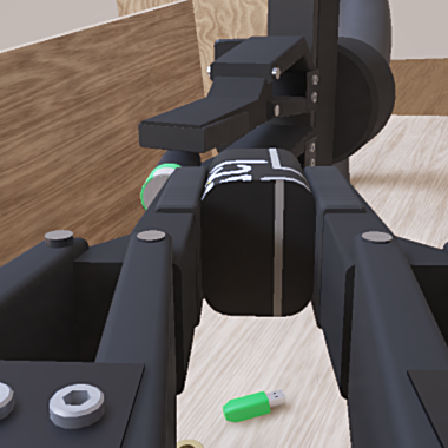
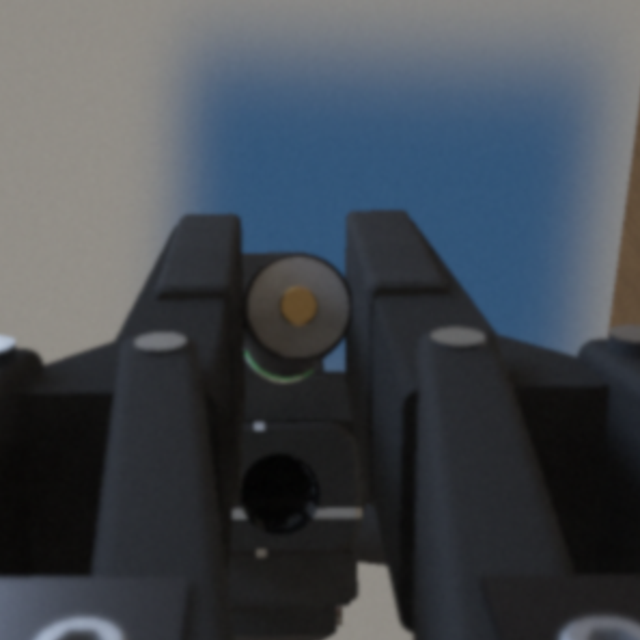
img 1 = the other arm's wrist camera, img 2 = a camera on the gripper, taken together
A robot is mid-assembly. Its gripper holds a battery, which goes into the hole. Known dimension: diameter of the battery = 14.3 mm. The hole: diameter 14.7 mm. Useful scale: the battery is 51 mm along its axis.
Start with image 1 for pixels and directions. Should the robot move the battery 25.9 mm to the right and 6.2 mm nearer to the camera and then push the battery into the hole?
Yes. It's already straight, so go ahead.
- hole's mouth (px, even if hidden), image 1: [258, 205]
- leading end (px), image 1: [165, 197]
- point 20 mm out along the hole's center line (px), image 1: [256, 187]
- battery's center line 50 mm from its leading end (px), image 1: [182, 161]
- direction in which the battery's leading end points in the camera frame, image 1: [-0.08, 0.28, -0.96]
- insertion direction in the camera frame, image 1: [-0.08, 0.28, -0.96]
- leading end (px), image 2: [283, 341]
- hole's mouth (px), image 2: [279, 494]
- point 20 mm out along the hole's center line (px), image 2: [284, 500]
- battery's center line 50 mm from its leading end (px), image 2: [298, 306]
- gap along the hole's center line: 11.3 mm
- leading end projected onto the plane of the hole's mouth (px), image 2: [281, 346]
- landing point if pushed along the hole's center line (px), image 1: [159, 208]
